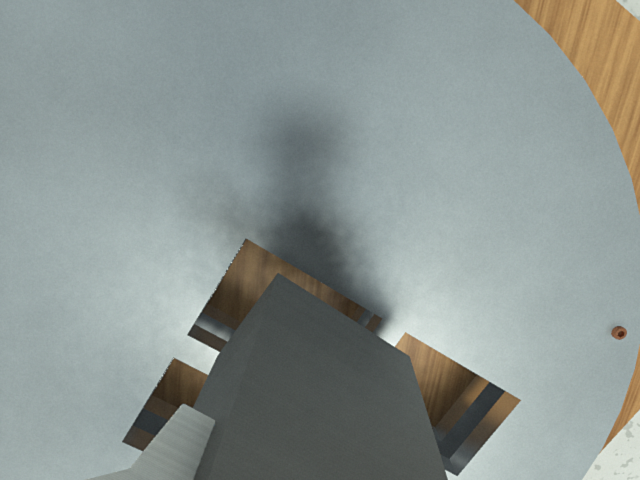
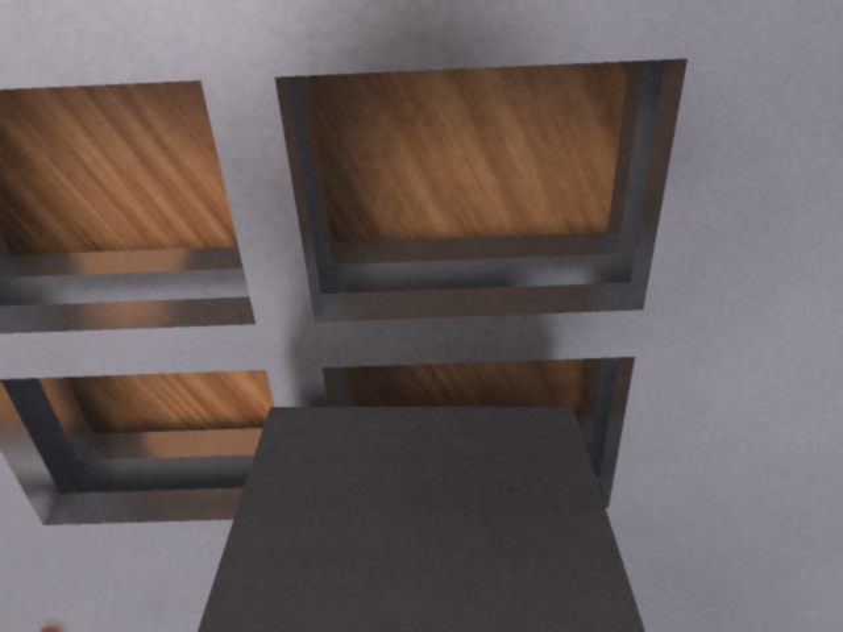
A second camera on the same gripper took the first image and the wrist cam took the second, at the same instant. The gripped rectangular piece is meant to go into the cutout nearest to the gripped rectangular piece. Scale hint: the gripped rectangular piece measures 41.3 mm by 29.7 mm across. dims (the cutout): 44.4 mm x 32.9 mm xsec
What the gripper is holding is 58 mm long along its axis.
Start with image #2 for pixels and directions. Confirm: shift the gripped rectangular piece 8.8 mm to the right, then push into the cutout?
No. Tilt the gripped rectangular piece's rear end 7° further from the camera, pivoting on its leading end. Twist it 2° anticlockwise, as seen from its rear end. Then make that move, and guide it straight in.

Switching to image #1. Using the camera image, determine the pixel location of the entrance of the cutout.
(285, 326)

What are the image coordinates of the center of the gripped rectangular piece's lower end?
(313, 353)

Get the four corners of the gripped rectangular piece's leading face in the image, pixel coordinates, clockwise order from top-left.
(279, 276), (402, 354), (342, 419), (224, 352)

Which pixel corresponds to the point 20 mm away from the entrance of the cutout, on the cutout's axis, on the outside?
(280, 367)

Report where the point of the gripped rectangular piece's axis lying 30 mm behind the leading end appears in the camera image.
(305, 450)

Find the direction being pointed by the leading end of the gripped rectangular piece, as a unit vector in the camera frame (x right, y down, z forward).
[0.01, -0.33, 0.94]

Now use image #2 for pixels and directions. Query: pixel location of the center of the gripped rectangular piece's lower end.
(421, 483)

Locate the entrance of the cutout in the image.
(477, 443)

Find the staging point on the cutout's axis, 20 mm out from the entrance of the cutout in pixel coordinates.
(488, 554)

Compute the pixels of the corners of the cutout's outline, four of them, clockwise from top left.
(322, 367), (635, 356), (608, 508), (346, 516)

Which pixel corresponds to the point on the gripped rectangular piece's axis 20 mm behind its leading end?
(421, 596)

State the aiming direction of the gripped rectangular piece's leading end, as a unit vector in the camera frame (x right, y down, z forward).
[0.00, -0.48, 0.88]

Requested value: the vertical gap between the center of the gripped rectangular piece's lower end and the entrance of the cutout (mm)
7.2 mm

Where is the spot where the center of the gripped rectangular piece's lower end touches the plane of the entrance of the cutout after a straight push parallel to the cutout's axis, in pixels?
(421, 448)

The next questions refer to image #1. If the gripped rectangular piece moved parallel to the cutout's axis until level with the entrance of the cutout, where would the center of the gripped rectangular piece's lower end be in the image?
(312, 339)
